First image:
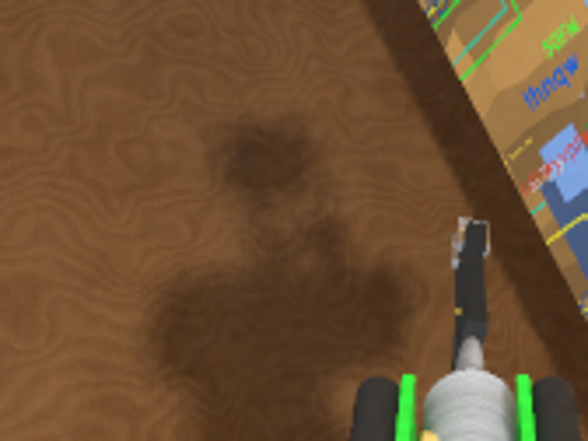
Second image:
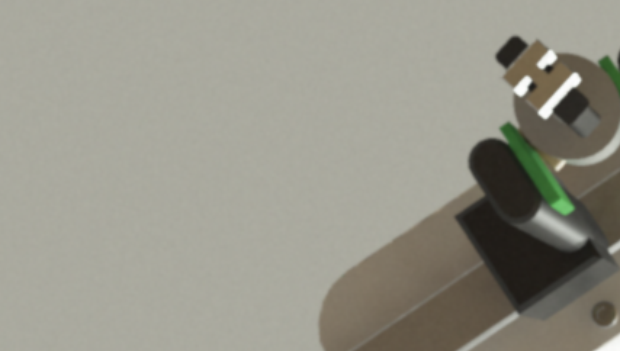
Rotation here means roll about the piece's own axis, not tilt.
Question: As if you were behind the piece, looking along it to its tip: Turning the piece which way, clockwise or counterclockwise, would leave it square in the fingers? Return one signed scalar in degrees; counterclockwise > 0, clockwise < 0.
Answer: 14

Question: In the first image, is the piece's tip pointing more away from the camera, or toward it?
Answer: Away

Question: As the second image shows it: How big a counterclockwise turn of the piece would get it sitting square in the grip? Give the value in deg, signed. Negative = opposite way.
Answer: -14

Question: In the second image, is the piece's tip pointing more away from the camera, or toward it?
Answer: Toward
